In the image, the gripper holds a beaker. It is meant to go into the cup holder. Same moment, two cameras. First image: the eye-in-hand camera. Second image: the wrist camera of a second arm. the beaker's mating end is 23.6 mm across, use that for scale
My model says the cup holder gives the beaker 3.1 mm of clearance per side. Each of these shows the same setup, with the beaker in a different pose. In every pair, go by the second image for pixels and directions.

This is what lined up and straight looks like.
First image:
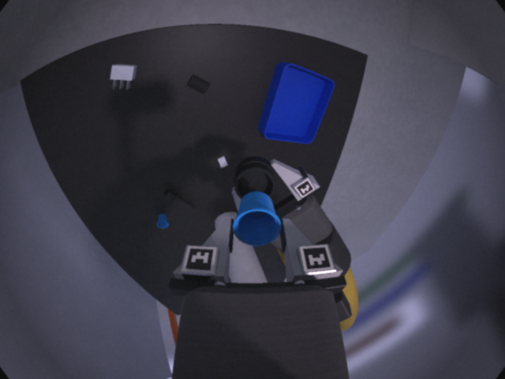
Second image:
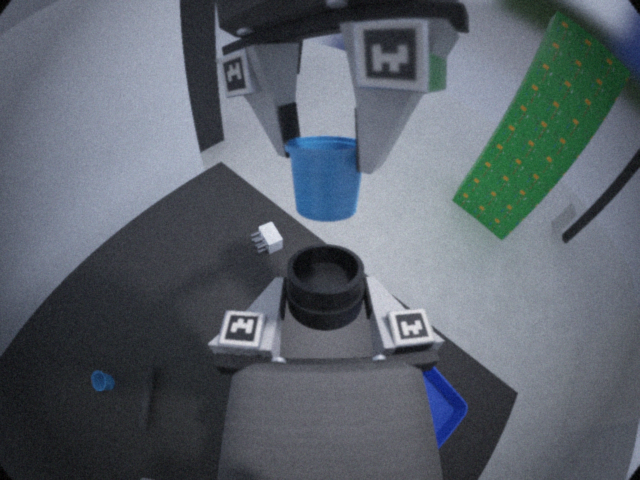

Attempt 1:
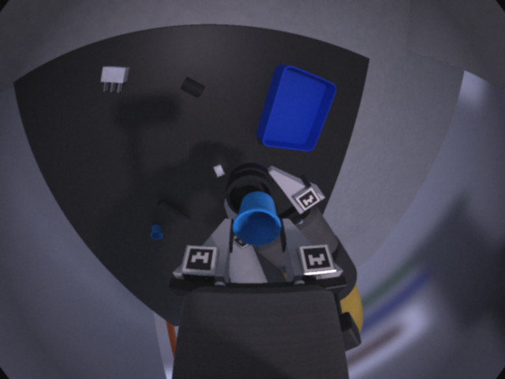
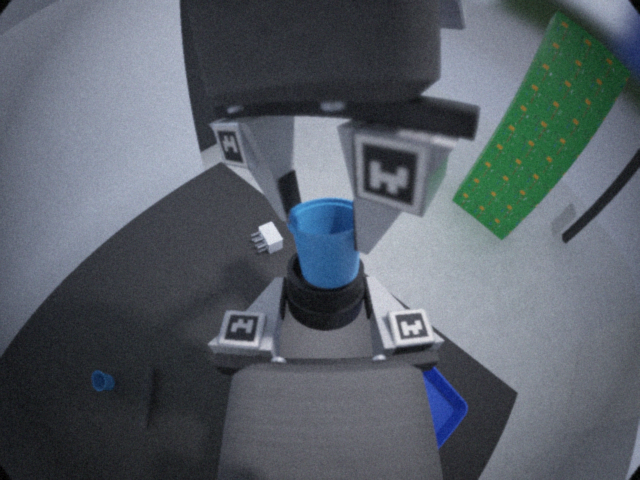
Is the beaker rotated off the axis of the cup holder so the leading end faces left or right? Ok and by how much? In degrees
right, 4°
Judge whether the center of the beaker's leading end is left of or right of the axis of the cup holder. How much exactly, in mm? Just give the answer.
right, 2.0 mm
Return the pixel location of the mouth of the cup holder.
(325, 265)

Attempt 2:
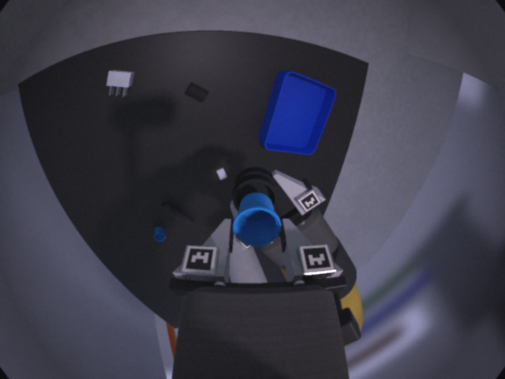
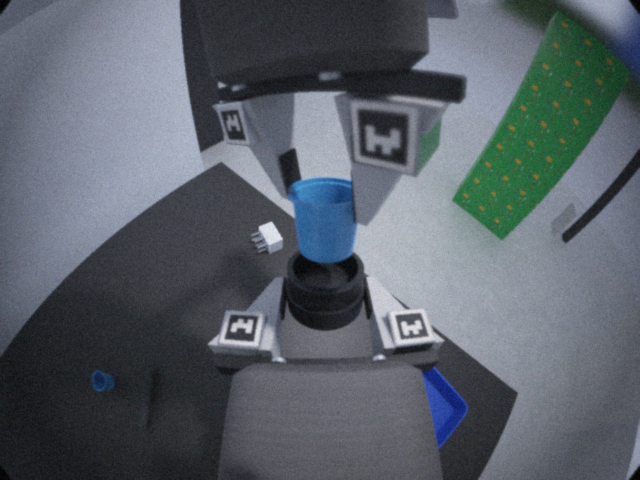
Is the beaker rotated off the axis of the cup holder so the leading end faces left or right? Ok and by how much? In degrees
0°
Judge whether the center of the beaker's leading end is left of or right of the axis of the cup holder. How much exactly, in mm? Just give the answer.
right, 0.2 mm
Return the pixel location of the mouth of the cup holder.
(325, 265)

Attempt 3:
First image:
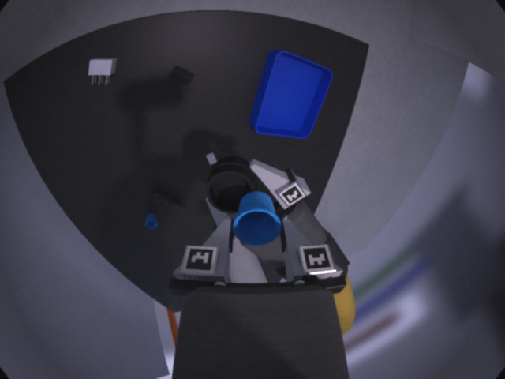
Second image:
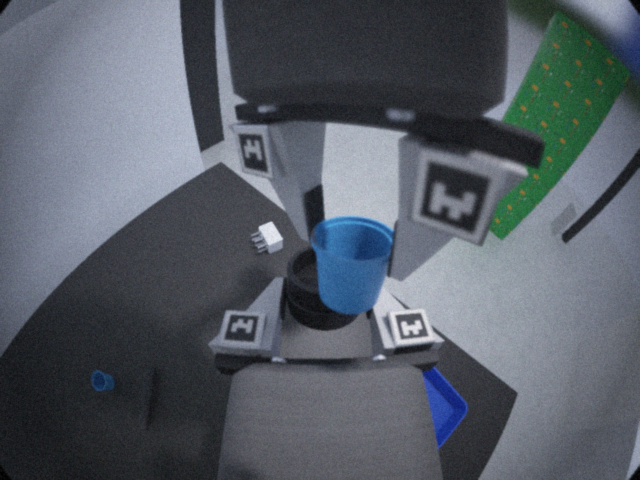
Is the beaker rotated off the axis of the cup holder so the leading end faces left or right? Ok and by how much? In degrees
left, 1°
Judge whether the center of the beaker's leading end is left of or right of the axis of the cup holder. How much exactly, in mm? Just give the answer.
right, 10.6 mm
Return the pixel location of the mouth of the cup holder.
(325, 265)
